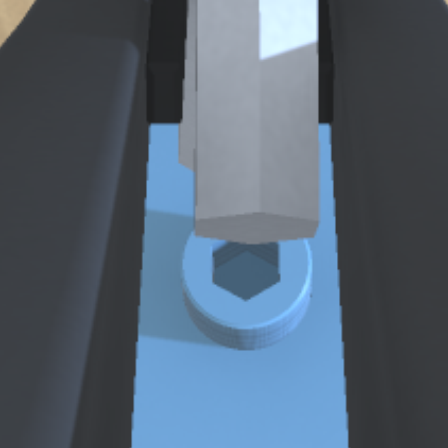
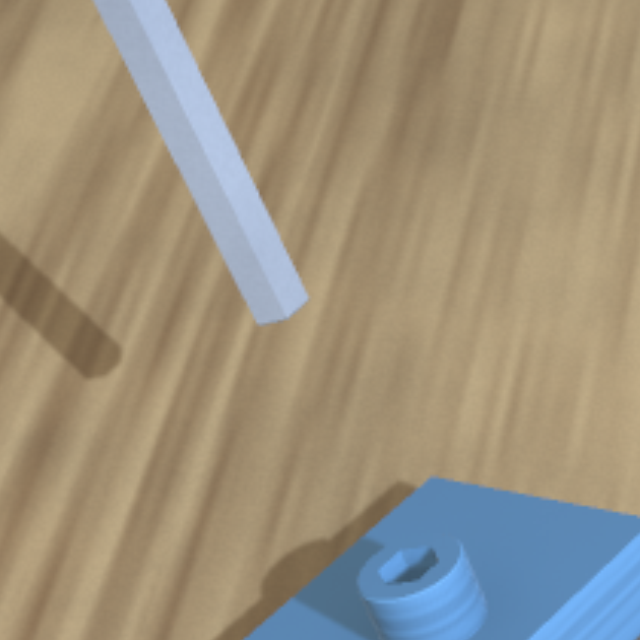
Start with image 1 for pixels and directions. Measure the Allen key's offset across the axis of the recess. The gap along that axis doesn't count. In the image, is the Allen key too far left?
Yes
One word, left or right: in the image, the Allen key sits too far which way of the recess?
left
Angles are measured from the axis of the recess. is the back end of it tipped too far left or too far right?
right
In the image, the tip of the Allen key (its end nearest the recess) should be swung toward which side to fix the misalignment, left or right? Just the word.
right
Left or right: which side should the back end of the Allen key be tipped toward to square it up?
Left
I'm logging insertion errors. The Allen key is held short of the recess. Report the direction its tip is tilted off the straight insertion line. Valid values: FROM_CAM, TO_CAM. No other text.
FROM_CAM
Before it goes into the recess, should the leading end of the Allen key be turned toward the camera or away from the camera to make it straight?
toward
